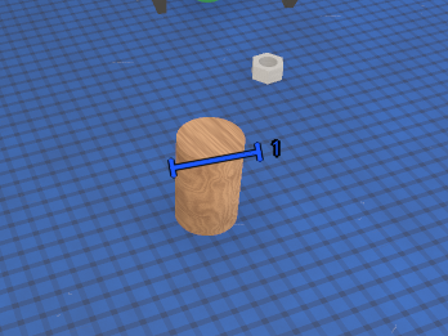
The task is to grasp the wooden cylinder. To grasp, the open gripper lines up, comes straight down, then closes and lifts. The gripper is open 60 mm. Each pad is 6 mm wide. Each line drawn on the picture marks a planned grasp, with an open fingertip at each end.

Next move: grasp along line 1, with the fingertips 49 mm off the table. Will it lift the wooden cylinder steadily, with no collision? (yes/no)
yes
